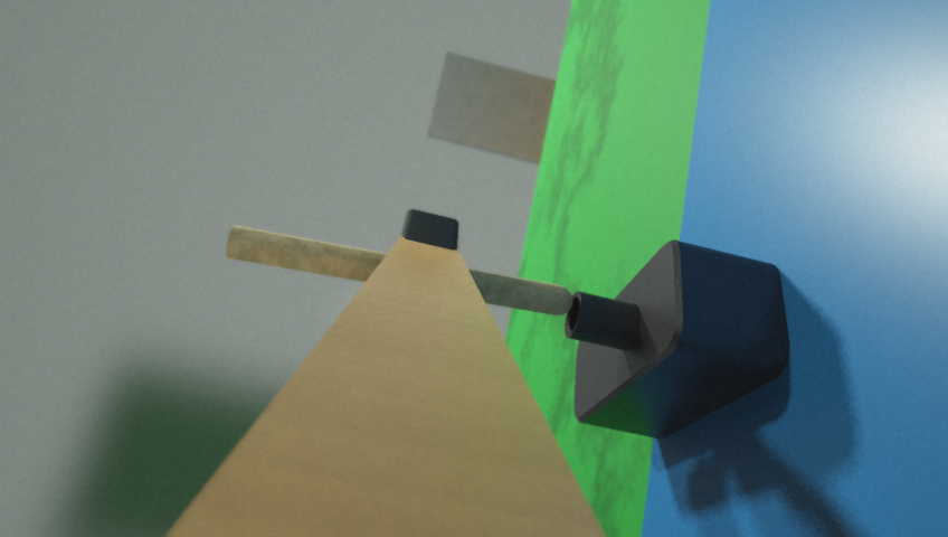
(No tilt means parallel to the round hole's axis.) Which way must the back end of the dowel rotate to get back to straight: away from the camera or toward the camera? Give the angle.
Away from the camera, 2°

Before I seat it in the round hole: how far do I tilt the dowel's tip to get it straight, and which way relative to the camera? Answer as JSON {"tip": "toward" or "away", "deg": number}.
{"tip": "toward", "deg": 2}

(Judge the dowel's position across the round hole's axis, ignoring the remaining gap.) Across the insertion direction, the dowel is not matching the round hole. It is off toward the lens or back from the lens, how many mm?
Back from the lens, 2 mm.

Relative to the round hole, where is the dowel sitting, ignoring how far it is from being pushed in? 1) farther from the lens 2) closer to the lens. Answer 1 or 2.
1

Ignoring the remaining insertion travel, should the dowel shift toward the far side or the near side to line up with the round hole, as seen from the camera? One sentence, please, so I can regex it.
It should shift toward the near side.

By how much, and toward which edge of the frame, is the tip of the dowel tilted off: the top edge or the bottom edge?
3° toward the top edge

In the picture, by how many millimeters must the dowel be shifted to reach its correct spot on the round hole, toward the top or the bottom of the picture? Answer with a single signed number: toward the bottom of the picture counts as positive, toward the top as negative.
+2 mm
